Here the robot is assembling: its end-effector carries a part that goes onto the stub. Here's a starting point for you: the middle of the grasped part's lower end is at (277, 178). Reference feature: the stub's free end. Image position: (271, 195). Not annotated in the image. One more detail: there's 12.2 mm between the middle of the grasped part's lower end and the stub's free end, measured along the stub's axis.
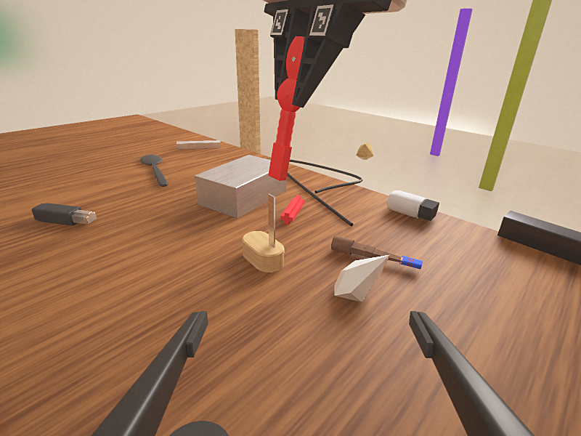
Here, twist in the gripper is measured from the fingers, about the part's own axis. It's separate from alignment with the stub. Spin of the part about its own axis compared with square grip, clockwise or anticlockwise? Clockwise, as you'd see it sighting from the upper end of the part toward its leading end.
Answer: Anticlockwise
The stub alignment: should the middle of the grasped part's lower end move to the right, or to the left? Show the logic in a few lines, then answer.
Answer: Leading end at (277, 178), stub at (271, 195)
Gap along the axis ≈ 12.2 mm
Pushed straight on, it lands at (276, 194)
Its miss has a component of 5.3 px to the right
Scale that way ≈ 1.42 px/mm
Offset = 5.3 / 1.42 = 3.7 mm
Final answer: Left
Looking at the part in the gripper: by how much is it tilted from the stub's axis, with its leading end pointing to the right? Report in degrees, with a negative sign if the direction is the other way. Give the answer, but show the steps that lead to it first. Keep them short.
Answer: Leading end at (277, 178)
50 mm back along its center line: (289, 103)
If it were straight, that would be at (277, 102)
The difference has a component of 12.9 px to the right
At about 1.58 px/mm, that's 12.9 / 1.58 = 8.2 mm
Its upper end leans asin(8.2 / 50) = 9° that way, so its leading end points to the left
Final answer: -9
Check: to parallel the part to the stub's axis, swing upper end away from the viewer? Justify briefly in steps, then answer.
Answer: If it were straight, the part would be seen about 69° from end-on
It's seen about 76° from end-on
Its upper end leans 76 - 69 = 7° away from the viewer, so its leading end points toward the viewer
Final answer: No
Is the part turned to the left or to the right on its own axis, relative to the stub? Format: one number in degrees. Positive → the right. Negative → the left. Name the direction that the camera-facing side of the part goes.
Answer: 5
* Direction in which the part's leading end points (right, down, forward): [-0.18, 0.92, 0.34]
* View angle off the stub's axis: 66 deg
